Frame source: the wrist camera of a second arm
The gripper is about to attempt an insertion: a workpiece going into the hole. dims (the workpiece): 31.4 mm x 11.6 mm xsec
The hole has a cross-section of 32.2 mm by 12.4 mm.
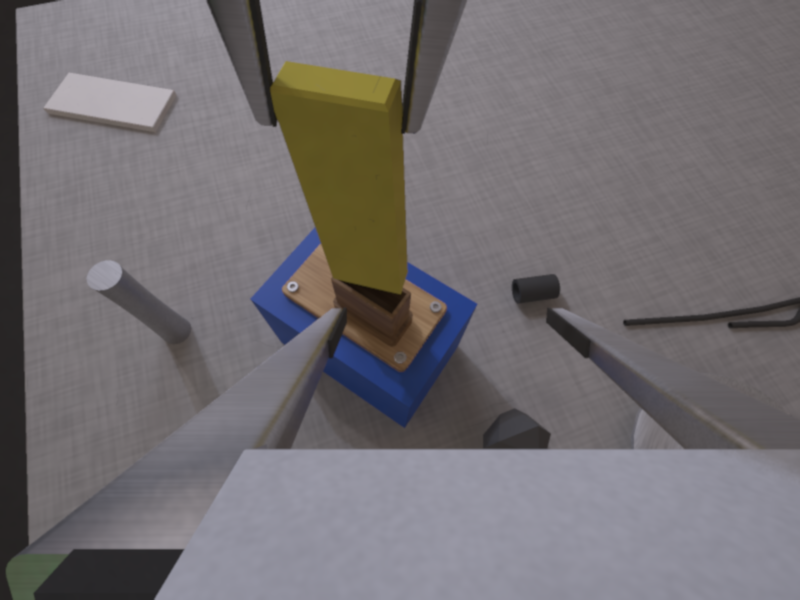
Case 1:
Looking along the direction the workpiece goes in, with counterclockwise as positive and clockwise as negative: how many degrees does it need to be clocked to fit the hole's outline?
-18°
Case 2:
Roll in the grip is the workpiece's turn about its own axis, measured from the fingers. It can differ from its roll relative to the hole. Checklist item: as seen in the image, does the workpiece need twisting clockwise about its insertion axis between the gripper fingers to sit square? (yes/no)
No
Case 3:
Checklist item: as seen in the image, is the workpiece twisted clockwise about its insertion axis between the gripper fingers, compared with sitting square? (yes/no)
Yes
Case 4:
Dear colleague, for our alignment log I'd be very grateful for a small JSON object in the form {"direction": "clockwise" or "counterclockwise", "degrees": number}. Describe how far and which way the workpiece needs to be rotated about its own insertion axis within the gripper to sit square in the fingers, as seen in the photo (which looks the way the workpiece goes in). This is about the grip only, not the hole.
{"direction": "counterclockwise", "degrees": 18}
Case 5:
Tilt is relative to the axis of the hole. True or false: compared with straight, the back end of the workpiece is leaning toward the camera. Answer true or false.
false
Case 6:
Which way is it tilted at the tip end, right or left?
right
